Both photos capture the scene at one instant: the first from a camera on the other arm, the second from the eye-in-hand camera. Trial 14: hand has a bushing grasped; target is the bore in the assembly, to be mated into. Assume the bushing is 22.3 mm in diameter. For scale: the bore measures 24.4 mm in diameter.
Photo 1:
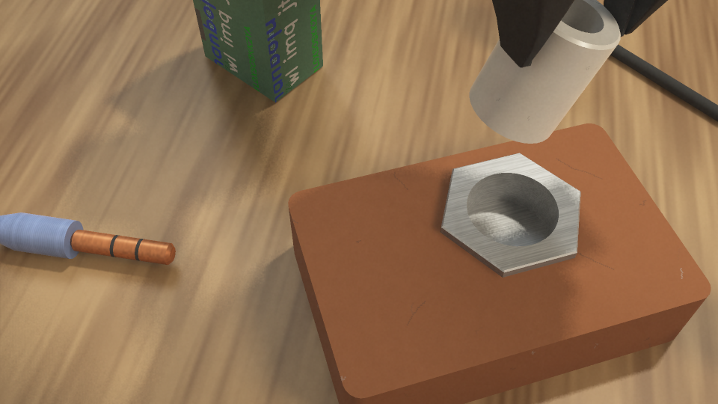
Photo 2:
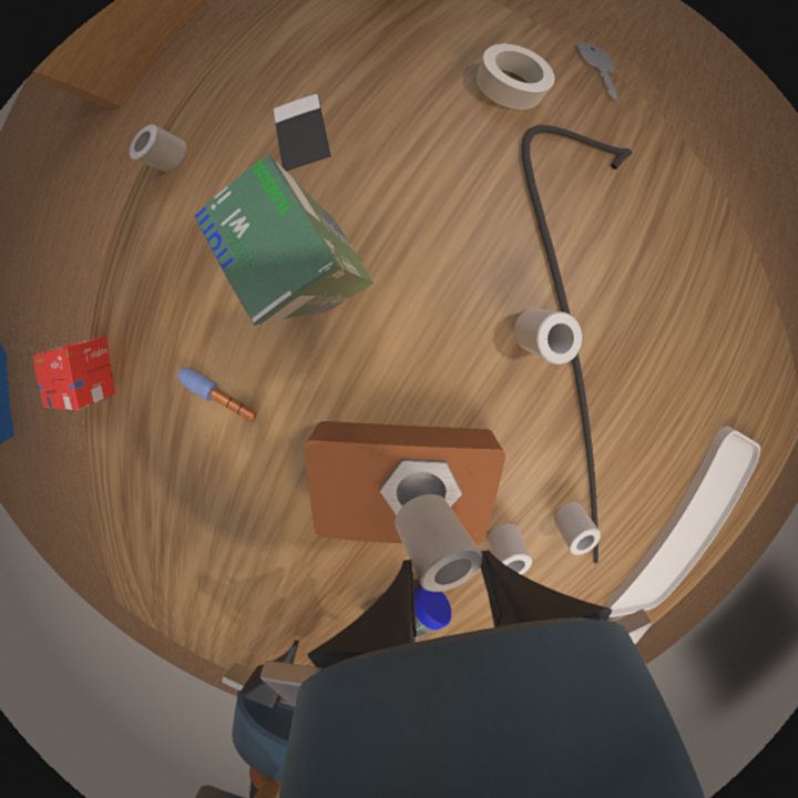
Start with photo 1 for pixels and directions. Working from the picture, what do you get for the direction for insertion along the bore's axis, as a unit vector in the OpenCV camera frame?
[0.00, 0.60, 0.80]

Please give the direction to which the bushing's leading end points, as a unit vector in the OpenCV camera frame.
[-0.31, 0.62, 0.72]

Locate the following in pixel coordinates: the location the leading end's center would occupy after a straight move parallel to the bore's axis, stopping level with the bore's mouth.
x=493, y=183

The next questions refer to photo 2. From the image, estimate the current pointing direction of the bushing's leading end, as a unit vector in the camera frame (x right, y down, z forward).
[-0.29, -0.38, 0.88]

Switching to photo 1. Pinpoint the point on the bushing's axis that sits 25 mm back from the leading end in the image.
x=565, y=27

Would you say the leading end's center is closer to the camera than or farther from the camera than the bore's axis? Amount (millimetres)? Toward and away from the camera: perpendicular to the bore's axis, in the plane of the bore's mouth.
Farther, 6.7 mm

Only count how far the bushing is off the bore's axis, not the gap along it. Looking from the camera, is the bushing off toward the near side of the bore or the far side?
Far side

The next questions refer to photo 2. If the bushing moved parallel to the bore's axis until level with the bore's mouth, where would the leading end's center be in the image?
x=419, y=477

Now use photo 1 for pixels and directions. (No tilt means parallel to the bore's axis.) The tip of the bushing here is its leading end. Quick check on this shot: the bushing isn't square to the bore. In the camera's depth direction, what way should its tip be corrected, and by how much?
Away from the camera, 9°

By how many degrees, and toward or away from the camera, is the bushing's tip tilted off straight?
9 degrees, toward the camera.

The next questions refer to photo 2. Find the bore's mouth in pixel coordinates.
x=421, y=493

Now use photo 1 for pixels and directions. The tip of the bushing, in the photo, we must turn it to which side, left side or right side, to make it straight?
right

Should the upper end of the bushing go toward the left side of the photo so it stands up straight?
Yes

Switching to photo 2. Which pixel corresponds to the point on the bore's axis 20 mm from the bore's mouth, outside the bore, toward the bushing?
x=423, y=520

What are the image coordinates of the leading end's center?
x=422, y=516

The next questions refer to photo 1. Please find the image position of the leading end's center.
x=511, y=109

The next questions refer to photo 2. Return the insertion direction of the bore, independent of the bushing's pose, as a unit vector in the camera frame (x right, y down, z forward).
[0.02, -0.35, 0.94]

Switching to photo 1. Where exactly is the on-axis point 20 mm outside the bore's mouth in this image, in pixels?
x=526, y=159

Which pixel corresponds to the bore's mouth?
x=512, y=208

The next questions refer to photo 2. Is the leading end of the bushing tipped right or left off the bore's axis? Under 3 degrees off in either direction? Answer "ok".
Left

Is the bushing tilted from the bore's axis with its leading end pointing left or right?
Left

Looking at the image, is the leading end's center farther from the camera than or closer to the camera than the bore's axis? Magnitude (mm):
Closer, 9.4 mm
